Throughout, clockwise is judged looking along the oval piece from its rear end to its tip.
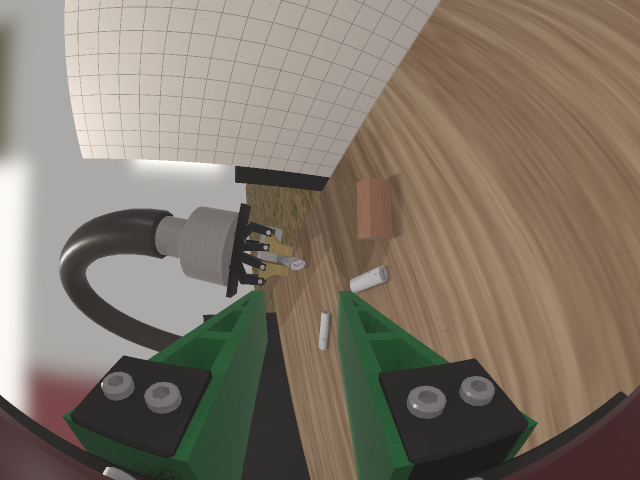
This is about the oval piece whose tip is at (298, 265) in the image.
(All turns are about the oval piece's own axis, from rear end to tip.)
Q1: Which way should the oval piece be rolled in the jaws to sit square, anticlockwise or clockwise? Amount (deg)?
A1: 24° anticlockwise
